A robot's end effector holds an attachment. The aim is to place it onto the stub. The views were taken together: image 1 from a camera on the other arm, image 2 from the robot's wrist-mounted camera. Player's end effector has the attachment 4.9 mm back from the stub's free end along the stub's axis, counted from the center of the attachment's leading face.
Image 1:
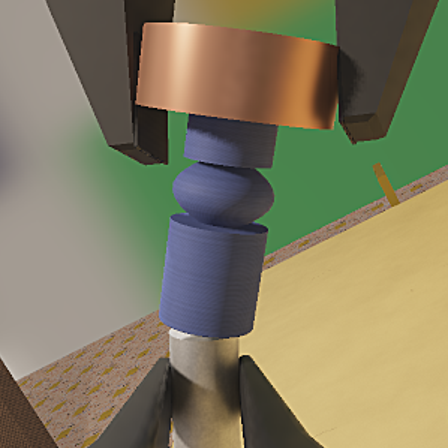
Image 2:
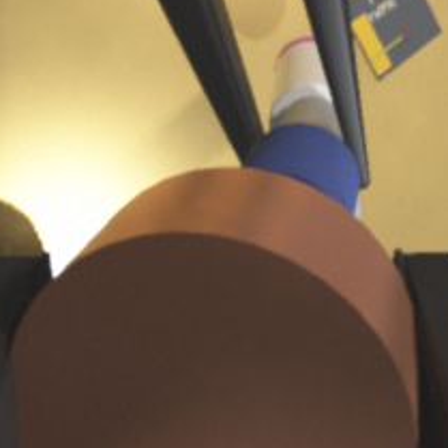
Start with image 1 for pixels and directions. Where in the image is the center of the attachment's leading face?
x=205, y=321
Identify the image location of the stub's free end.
x=203, y=330
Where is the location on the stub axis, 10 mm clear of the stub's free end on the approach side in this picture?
x=202, y=292
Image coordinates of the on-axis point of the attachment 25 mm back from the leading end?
x=219, y=220
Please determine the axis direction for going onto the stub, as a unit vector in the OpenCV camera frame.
[0.03, 0.97, 0.22]
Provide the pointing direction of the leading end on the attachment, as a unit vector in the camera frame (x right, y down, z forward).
[-0.13, 0.96, 0.26]
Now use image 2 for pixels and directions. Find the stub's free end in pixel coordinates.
x=317, y=208
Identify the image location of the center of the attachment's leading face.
x=301, y=178
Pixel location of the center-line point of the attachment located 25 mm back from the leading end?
x=277, y=240
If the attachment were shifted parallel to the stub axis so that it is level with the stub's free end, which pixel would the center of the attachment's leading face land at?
x=301, y=169
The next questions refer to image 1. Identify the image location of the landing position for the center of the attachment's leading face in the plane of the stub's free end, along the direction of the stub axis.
x=206, y=341
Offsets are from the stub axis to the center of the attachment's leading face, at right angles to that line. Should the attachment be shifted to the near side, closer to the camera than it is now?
No
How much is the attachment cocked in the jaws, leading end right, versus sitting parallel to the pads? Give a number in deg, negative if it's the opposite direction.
-14
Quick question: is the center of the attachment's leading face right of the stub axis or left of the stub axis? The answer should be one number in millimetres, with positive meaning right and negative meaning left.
0.6
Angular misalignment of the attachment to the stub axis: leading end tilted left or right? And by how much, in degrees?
9 degrees left
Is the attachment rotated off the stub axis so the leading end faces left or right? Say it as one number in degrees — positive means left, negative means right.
9
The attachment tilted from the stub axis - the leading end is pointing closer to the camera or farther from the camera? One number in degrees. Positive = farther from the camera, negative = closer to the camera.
2
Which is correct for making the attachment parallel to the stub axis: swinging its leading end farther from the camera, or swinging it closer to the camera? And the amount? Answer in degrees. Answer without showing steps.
2 degrees closer
